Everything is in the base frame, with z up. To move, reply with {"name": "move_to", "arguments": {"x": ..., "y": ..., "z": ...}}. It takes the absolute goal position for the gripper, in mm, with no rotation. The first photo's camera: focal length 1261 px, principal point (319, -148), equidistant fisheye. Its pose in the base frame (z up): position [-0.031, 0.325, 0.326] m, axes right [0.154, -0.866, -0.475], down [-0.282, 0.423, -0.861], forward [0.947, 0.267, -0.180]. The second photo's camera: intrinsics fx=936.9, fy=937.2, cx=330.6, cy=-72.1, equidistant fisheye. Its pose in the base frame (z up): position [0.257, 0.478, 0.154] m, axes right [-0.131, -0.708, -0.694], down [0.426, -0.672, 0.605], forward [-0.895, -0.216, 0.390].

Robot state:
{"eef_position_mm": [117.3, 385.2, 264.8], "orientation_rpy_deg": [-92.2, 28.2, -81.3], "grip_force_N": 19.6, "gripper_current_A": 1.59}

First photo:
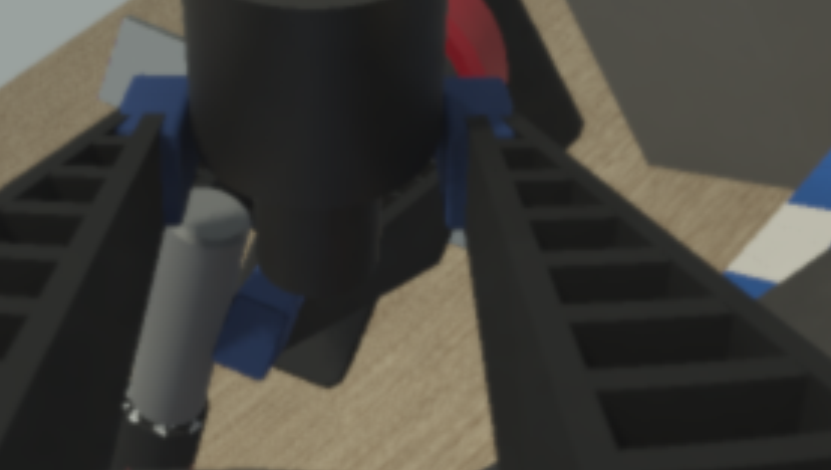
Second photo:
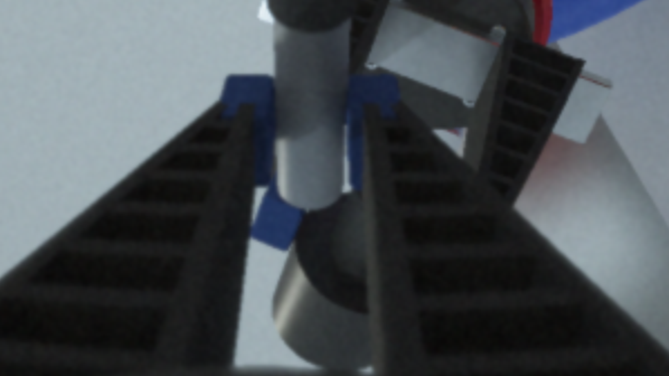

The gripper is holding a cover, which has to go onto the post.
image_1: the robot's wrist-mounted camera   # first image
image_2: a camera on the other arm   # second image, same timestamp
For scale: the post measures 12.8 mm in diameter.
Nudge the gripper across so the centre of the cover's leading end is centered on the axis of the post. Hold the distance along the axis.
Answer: {"name": "move_to", "arguments": {"x": 121.9, "y": 397.2, "z": 276.6}}
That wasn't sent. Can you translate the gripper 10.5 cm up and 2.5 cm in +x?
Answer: {"name": "move_to", "arguments": {"x": 142.3, "y": 385.2, "z": 369.8}}
